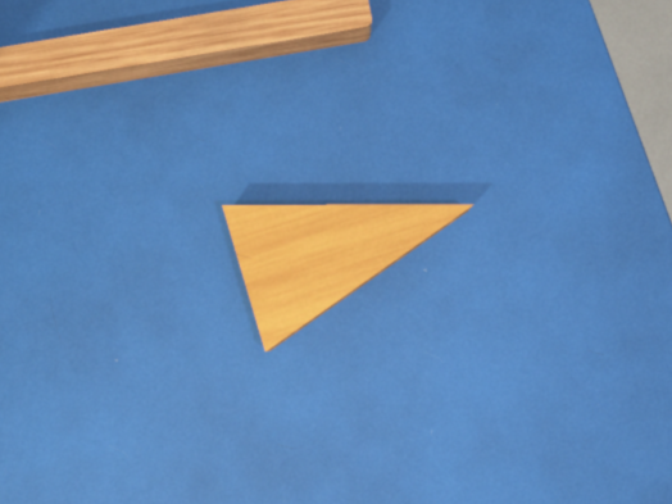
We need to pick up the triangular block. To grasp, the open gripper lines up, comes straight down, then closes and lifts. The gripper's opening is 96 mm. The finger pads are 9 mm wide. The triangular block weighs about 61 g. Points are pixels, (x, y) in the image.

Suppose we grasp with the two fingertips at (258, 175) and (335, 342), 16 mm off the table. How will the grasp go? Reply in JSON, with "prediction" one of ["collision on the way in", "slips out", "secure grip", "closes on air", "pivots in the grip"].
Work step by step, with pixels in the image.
Way in: clear.
The fingers overlap it by 5 mm from their tips.
Width at the pads: 63 mm
Once gripped, the pads press on it about 20° from head-on.
Weight: about 61 g
Center of mass: (321, 255), 14 mm horizontally from the middle of where it's gripped
The pads can hold that.
Answer: {"prediction": "secure grip"}
